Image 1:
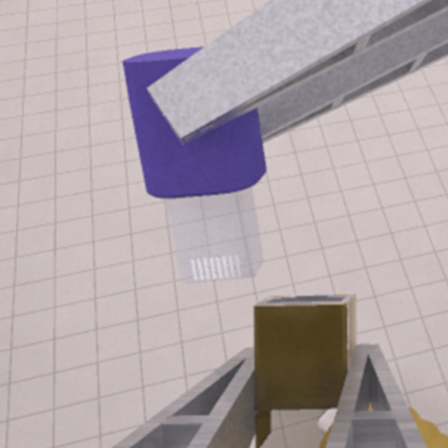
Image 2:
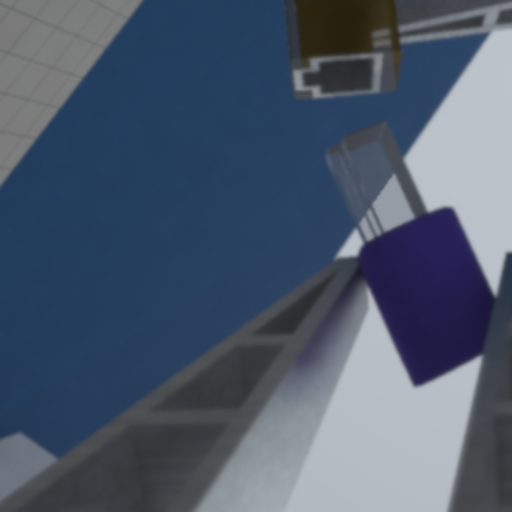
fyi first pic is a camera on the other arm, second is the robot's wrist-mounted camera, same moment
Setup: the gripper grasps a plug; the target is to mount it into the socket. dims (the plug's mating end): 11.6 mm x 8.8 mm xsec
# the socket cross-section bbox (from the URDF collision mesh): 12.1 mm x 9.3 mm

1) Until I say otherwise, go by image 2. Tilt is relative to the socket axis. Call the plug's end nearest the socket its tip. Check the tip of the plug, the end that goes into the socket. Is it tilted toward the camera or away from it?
Toward the camera
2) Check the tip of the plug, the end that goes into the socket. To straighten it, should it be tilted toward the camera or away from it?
Away from it
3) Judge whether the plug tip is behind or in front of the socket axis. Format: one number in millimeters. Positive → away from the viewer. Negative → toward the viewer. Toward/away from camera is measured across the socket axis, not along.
13.1
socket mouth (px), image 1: (307, 299)
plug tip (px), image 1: (224, 272)
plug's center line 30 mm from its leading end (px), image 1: (192, 89)
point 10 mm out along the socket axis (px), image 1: (306, 238)
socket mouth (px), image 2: (346, 76)
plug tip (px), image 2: (361, 138)
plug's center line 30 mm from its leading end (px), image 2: (446, 326)
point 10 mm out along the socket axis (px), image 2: (354, 145)
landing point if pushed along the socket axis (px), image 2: (357, 107)
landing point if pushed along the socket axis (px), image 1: (224, 302)
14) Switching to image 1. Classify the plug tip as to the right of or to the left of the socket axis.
left
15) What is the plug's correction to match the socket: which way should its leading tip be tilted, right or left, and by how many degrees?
Left, 7 degrees
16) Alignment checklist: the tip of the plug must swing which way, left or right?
left
